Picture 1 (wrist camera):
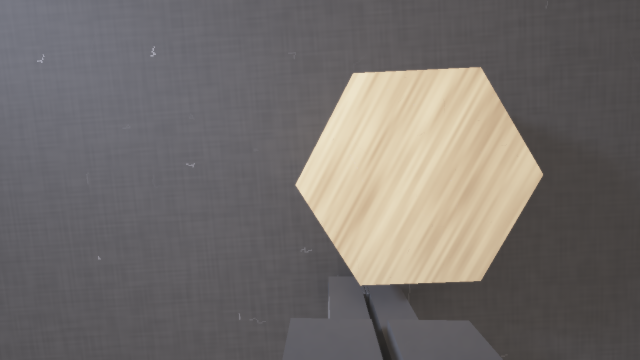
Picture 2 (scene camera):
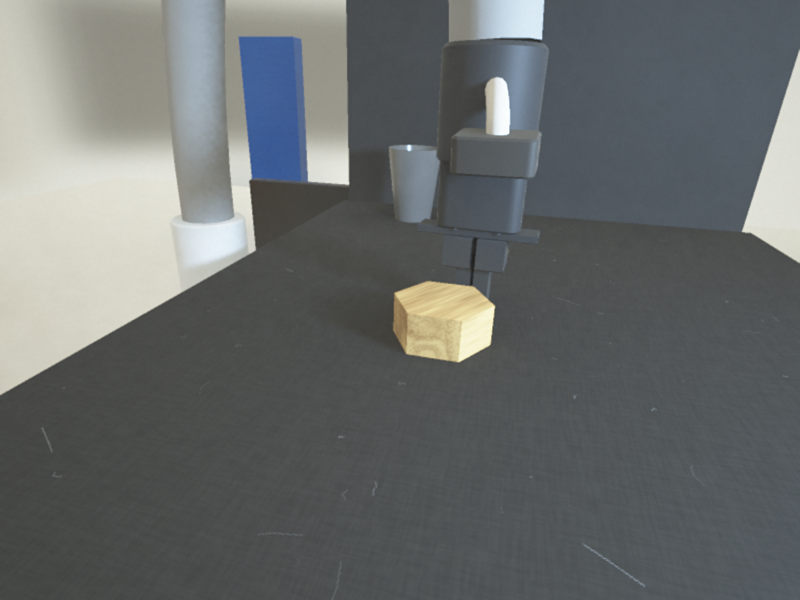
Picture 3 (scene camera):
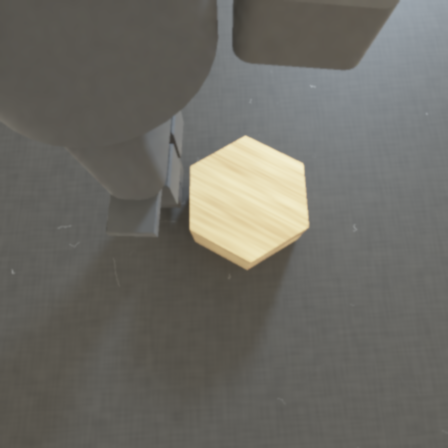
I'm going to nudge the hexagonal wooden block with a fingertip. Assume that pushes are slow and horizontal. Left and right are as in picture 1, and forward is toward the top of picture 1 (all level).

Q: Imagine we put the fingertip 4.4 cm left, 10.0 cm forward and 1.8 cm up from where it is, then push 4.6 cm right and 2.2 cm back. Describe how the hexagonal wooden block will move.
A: It slides, and turns clockwise by about 20° (seen from above).
